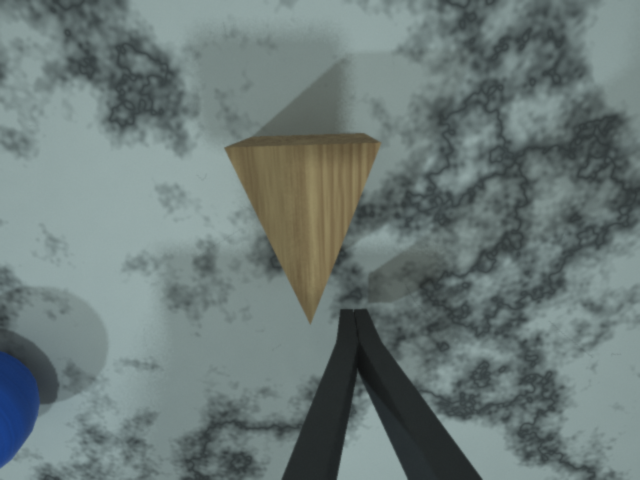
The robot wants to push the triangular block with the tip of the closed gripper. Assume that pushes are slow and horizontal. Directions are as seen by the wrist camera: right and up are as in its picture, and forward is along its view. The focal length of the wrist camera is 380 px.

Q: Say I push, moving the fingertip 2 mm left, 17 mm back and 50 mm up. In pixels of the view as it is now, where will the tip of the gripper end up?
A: (351, 161)

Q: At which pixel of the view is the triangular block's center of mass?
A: (307, 195)

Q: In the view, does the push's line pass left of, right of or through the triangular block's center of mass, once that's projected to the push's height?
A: Right of it

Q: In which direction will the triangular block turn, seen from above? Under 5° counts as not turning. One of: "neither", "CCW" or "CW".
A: CCW
